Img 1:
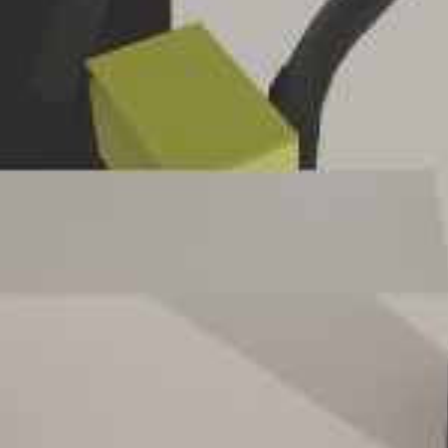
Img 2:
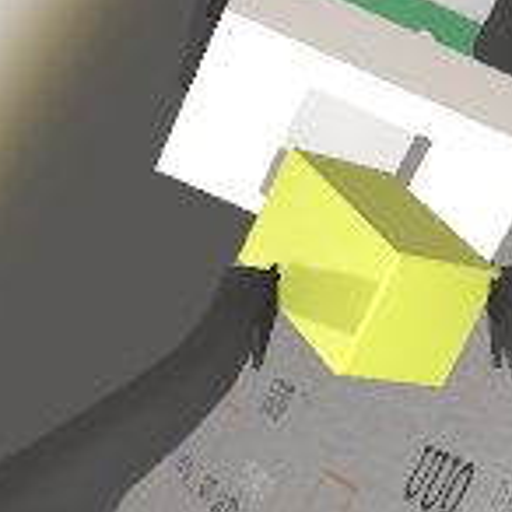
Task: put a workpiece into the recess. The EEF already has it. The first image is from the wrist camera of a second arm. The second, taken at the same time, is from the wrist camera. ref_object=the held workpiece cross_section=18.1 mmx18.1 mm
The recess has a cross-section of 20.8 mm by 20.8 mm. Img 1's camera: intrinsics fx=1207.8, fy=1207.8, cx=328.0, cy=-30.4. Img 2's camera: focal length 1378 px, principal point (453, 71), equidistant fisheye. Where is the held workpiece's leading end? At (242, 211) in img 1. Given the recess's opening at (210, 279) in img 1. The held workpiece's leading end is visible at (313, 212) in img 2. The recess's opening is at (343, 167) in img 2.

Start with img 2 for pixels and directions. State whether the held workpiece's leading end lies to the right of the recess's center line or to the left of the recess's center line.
left

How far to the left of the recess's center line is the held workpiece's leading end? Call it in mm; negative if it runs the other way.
3.0

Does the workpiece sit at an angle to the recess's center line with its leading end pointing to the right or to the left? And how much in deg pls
left, 33 deg

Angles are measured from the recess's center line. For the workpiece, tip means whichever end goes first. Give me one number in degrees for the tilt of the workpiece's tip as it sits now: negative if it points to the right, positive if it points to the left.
+33°

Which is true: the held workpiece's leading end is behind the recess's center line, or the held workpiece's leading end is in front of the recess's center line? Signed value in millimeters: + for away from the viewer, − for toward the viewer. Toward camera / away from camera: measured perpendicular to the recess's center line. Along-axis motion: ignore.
-0.1

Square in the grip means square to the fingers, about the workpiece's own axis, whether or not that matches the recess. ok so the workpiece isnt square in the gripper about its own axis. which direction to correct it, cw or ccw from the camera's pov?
ccw

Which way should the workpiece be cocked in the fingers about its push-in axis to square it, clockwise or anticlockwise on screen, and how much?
anticlockwise, 31°

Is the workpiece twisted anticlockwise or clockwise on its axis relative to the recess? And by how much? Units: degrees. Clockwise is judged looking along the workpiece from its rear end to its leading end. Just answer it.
clockwise, 4 deg

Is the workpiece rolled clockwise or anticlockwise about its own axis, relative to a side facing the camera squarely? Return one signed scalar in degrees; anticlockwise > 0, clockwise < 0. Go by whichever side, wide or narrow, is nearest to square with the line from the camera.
27

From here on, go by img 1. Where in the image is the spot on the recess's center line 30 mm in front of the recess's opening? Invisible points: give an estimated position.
(229, 153)

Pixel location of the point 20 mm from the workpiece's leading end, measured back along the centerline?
(177, 126)

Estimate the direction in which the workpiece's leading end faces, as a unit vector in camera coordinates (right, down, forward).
[0.52, 0.48, -0.71]

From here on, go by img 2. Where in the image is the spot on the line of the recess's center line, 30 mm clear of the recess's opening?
(322, 270)

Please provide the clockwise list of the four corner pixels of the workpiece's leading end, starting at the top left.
(290, 149), (382, 172), (335, 271), (241, 253)

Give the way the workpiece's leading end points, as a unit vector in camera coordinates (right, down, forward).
[-0.53, -0.40, 0.75]

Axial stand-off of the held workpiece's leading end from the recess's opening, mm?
15.7 mm

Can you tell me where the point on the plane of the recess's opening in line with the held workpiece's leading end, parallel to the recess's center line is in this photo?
(325, 162)

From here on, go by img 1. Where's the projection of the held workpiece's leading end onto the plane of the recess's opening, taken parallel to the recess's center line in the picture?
(234, 283)
